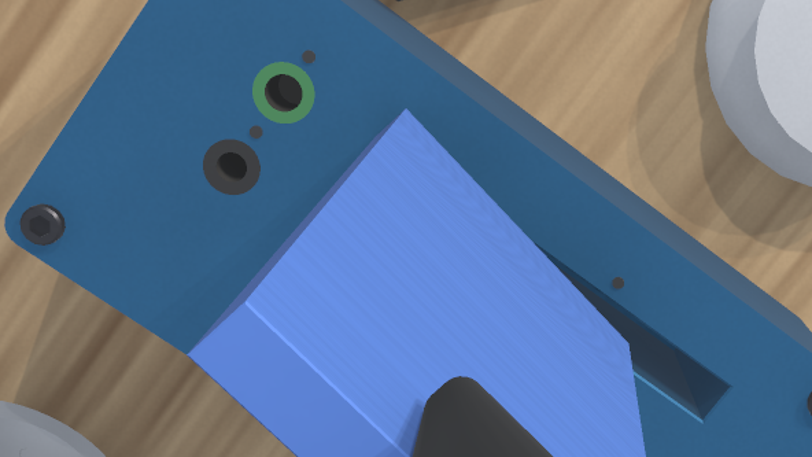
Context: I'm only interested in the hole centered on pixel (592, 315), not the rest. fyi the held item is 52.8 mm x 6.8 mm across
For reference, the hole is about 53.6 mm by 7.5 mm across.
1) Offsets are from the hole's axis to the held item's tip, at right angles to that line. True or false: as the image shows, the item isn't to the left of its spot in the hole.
False
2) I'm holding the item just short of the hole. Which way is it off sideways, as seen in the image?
Left.
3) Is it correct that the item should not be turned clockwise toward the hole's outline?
Yes
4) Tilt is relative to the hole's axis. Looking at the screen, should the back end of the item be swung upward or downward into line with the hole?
upward
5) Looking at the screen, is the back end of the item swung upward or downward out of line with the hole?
downward
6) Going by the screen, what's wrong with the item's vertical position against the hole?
It's high
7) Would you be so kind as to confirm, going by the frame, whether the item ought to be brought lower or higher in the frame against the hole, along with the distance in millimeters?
Lower, 13 mm
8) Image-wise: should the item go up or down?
Down
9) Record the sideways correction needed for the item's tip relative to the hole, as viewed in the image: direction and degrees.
Left, 2°
